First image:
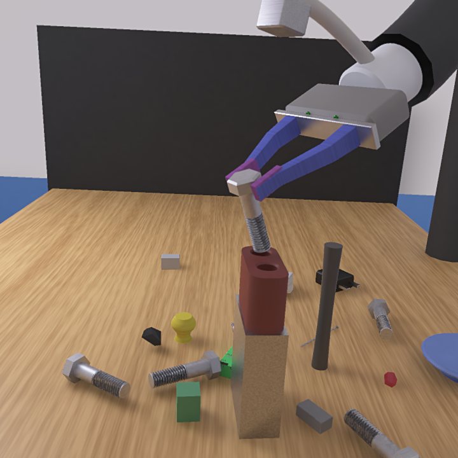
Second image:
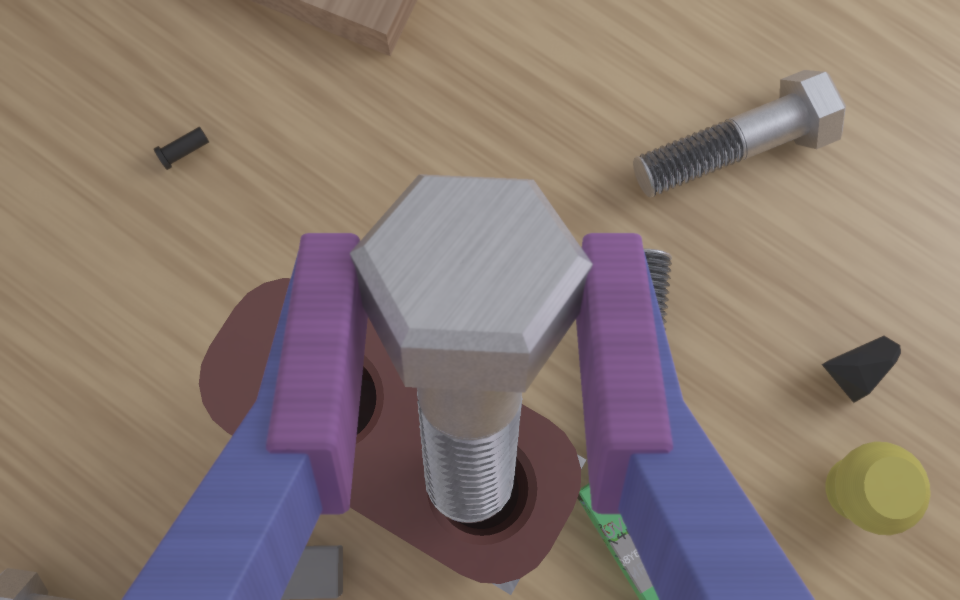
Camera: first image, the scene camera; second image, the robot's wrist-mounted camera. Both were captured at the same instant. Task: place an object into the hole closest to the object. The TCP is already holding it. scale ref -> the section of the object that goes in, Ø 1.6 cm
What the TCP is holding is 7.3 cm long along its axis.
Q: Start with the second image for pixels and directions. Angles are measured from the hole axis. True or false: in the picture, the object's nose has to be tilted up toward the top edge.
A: True
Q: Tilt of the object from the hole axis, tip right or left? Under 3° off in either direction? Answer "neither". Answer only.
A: neither
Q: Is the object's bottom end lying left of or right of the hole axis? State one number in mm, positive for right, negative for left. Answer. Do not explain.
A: -2
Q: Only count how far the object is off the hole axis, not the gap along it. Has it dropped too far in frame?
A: No
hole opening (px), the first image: (261, 252)
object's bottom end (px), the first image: (262, 248)
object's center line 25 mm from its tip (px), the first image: (256, 224)
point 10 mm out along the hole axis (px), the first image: (261, 241)
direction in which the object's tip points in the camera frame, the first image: [0.25, 0.84, 0.48]
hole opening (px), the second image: (482, 488)
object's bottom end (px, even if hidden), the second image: (469, 482)
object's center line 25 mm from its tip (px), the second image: (469, 423)
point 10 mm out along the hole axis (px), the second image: (482, 487)
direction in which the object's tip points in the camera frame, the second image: [-0.01, 0.53, 0.84]
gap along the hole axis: 5 mm
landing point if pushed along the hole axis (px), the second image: (469, 483)
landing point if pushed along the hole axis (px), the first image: (262, 253)
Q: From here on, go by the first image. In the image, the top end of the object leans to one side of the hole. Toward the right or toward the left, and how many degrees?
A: Toward the left, 16°
